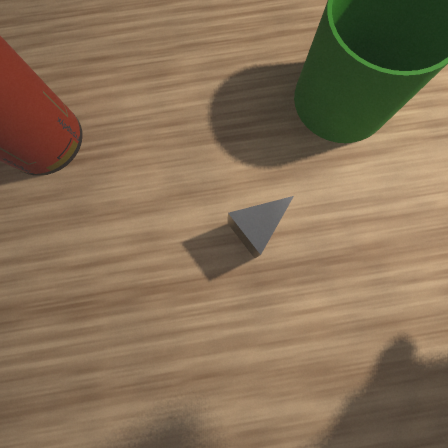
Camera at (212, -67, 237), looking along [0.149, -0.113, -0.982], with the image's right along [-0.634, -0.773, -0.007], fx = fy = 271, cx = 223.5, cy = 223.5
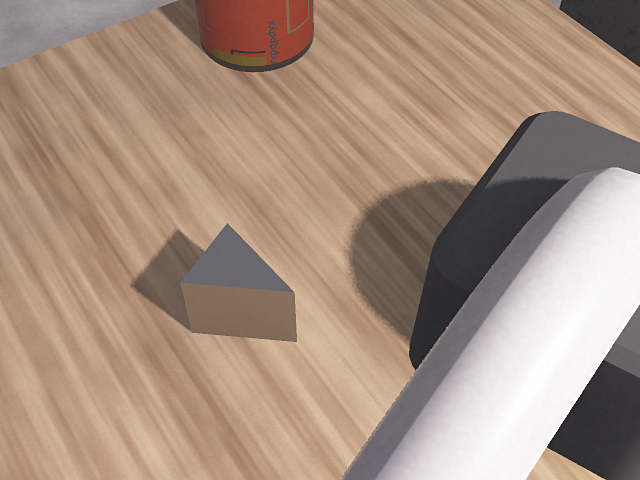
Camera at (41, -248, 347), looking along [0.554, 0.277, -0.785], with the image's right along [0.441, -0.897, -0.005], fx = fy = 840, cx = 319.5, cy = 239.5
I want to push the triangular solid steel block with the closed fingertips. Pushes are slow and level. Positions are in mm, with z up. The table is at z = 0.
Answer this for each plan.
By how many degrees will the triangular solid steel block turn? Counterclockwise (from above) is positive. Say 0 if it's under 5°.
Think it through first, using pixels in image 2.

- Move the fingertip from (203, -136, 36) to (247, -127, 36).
Center of mass: (237, 291)
Path: (256, 331) to (285, 251)
Looking along the push, its line passes 19 mm right of the center of mass.
Pushing on the right turns it counterclockwise.
Answer: 62
